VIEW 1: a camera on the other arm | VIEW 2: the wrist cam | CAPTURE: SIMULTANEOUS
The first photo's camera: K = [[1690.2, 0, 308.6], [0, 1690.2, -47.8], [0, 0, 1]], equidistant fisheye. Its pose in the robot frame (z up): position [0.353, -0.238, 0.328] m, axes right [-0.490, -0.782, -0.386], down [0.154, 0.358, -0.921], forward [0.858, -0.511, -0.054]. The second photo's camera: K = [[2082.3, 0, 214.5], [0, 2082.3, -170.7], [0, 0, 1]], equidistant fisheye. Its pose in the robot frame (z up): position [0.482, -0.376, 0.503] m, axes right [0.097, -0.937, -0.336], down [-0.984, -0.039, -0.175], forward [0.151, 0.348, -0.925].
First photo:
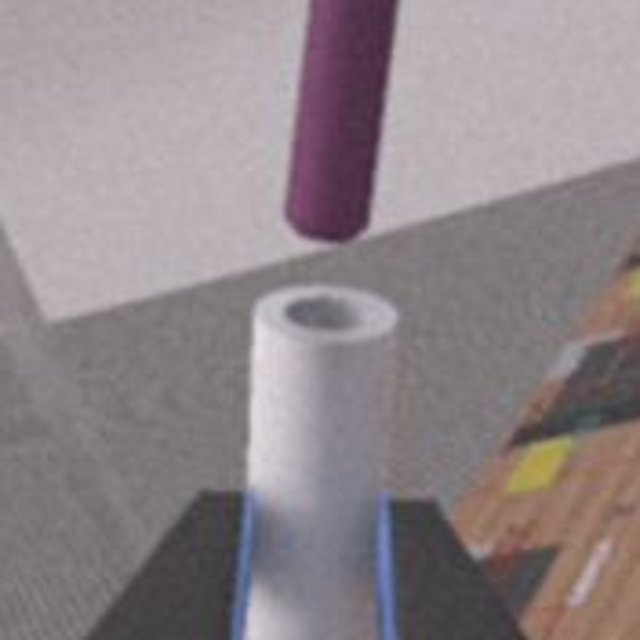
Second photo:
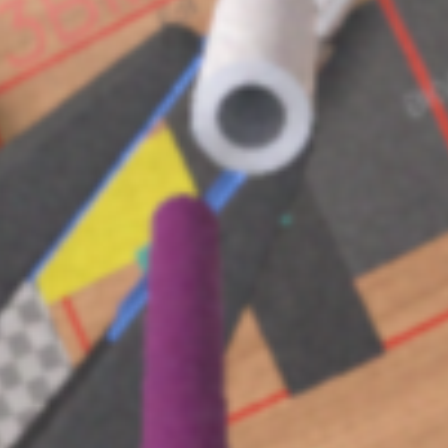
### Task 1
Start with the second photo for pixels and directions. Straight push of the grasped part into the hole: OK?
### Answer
Not yet. Swing the grasped part's tail end 5 degrees to the left, pivoting on its tip. Shift the grasped part 0.0049 m to the right and 0.0087 m toward the viewer. Then push it straight in.
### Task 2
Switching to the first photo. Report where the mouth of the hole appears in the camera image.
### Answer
[326, 313]
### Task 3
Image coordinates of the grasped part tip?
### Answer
[324, 233]
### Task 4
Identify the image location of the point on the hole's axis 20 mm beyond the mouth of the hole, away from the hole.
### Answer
[336, 100]
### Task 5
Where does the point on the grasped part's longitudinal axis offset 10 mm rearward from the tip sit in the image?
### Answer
[339, 116]
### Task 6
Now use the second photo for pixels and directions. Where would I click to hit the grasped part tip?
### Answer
[184, 221]
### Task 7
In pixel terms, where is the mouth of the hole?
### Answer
[251, 117]
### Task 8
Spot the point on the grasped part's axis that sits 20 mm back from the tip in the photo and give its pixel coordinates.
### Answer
[184, 300]
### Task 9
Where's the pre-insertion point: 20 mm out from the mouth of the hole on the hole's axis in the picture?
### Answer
[241, 181]
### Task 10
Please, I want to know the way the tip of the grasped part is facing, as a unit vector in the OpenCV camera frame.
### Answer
[-0.02, -0.20, 0.98]
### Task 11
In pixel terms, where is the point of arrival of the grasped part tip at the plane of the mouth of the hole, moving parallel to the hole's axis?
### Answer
[192, 183]
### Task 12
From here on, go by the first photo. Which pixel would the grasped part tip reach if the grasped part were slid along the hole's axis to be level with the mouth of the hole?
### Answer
[318, 359]
